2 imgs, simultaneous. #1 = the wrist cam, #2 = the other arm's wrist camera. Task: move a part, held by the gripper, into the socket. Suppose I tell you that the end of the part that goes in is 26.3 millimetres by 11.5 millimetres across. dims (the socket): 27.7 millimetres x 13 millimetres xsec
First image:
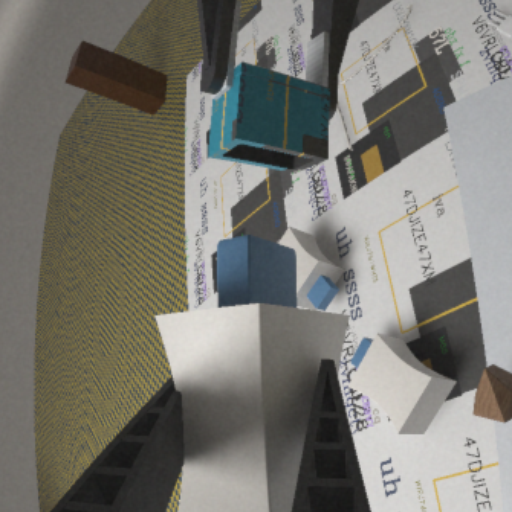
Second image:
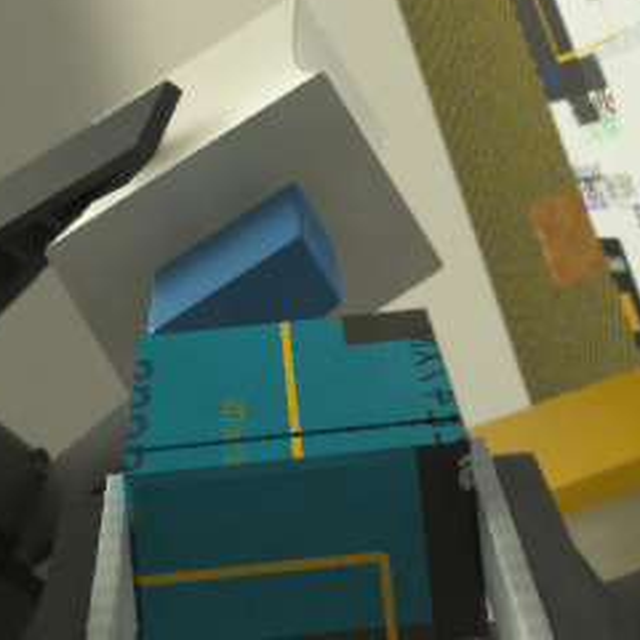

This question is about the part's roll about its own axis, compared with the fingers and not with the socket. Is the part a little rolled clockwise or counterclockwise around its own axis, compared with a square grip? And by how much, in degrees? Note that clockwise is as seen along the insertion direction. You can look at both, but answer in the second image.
21° counterclockwise

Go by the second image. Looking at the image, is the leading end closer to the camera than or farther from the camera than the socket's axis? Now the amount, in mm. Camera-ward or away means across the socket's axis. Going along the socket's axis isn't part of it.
5 mm farther

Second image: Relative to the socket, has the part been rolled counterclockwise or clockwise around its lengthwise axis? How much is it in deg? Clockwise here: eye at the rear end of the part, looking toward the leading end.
26° clockwise

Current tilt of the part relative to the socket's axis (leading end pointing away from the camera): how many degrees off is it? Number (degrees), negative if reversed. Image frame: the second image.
-3

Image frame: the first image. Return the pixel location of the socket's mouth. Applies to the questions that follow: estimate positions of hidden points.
[268, 157]

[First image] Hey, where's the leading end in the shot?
[258, 244]

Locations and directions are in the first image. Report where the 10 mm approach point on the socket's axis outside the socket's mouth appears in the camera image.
[267, 186]

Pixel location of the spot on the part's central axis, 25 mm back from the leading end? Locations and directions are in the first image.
[259, 328]

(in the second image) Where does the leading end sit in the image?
[246, 318]

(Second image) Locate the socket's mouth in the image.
[291, 403]

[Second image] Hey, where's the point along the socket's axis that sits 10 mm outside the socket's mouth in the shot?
[286, 358]

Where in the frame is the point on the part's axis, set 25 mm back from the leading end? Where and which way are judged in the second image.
[243, 248]

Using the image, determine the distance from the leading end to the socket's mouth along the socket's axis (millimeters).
30

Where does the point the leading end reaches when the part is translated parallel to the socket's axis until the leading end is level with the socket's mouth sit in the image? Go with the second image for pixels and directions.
[251, 446]

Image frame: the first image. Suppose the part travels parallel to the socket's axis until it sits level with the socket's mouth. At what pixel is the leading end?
[261, 150]

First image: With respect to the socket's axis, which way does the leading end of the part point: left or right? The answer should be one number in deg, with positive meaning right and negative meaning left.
-1
